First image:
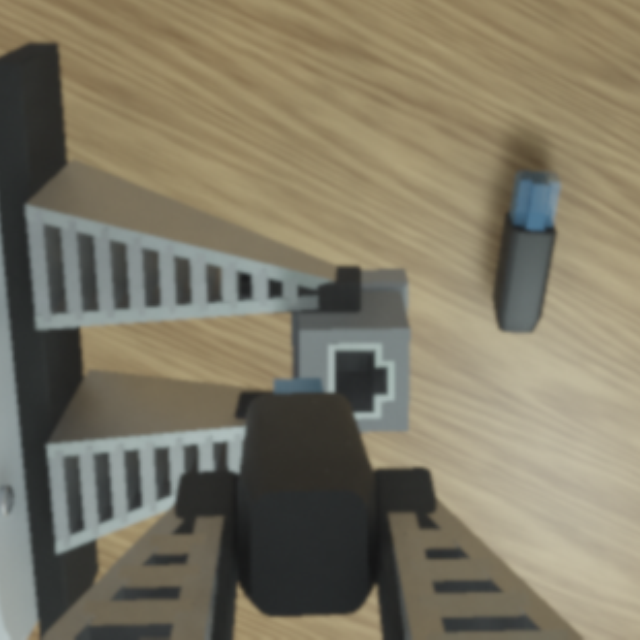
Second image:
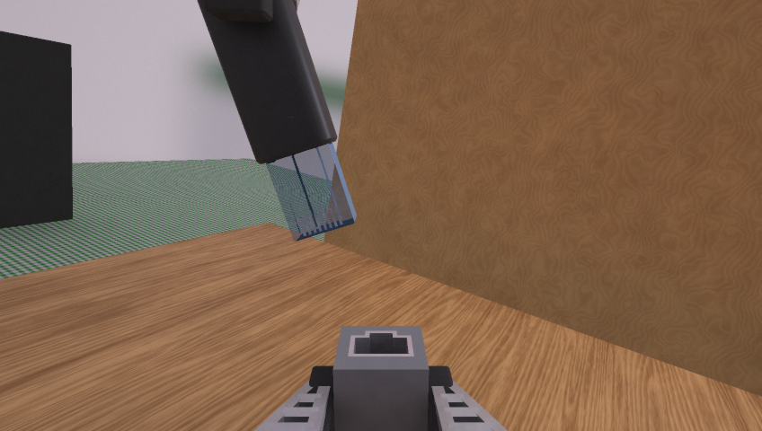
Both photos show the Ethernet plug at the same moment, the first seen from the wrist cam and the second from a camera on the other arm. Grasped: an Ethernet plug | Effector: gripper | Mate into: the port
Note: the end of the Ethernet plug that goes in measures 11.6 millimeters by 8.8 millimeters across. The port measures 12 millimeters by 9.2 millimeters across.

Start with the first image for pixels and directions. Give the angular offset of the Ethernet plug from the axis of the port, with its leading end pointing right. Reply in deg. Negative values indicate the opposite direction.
-2
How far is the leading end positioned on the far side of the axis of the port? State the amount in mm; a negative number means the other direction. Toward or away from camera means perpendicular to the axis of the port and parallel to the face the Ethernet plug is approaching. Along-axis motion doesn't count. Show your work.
The first image: leading end at (297, 419), port at (354, 381)
The second image: leading end at (326, 228), port at (381, 345)
Let g be the gap along the axis, d the offset away from the first image's camera, and s the offset to the right in the first image
s ≈ -9.1 mm
In the first image it looks 4.3 mm out along the axis: 0.48 g + 0.88 d + 0.05 s = 4.3
In the second image it looks 21.0 mm out along the axis: 0.87 g + 0.02 d + 0.49 s = 21.0
Solving: g = 29.5 mm, d = -10.7 mm
Answer: -10.7
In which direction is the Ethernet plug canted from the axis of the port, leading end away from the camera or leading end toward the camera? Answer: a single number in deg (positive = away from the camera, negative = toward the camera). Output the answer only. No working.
17
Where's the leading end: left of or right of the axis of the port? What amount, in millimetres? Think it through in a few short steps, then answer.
Leading end at (297, 419), port at (354, 381)
Gap along the axis ≈ 29.6 mm
Pushed straight in, it lands at (297, 328)
Its miss has a component of 53.5 px left
Scale that way ≈ 5.86 px/mm
Offset = 53.5 / 5.86 = 9.1 mm
Answer: left, 9.1 mm
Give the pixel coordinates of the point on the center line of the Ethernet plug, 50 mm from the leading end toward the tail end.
(309, 549)
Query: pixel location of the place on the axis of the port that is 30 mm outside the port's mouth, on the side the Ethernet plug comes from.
(366, 484)
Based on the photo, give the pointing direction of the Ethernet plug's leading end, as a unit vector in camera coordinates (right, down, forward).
[-0.04, 0.05, 1.00]
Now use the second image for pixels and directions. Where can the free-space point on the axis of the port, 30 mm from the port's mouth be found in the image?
(381, 215)
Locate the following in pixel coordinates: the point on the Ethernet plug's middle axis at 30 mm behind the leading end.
(271, 69)
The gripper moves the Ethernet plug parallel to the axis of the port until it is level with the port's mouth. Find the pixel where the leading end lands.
(330, 369)
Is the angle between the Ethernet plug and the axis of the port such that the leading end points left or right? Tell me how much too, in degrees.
right, 17°
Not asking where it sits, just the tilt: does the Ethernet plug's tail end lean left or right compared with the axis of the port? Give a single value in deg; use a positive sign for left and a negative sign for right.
17
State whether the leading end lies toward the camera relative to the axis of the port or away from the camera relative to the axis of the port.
toward
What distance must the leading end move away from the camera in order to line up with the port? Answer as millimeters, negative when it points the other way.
9.0
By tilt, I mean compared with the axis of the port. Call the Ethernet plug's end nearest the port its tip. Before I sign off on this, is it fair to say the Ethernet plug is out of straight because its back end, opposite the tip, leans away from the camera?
Yes
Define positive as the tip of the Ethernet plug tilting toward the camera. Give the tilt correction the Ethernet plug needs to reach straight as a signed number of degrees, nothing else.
-3
